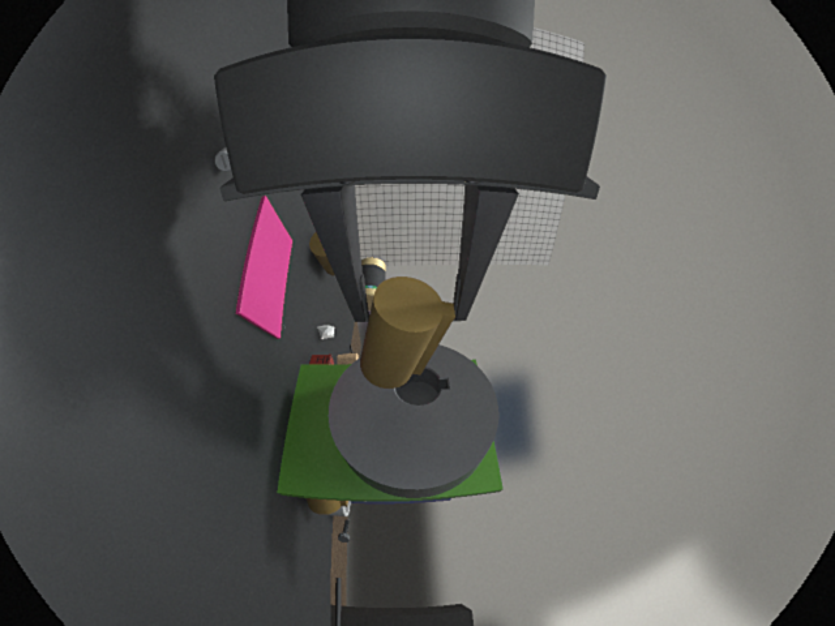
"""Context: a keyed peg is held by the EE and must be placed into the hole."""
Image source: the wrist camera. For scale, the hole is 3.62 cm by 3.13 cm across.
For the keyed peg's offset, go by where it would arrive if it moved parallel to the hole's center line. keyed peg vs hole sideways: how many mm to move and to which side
19.0 mm, right

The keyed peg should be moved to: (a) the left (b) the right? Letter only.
b

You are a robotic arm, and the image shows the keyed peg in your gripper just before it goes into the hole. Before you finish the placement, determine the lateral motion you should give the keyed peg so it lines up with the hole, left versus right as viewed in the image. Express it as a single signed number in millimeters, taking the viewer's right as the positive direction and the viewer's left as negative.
+19.0 mm

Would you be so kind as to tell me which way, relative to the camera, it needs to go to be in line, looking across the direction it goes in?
Away from the camera

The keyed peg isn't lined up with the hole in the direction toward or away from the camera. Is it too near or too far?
Too near

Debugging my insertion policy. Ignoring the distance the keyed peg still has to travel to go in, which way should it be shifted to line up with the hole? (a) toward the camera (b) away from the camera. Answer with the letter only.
b

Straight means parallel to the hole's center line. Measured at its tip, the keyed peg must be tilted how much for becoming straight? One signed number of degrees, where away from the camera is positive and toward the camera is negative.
-9°

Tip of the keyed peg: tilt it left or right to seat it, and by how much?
Right by 14°

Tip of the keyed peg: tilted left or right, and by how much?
Left by 14°
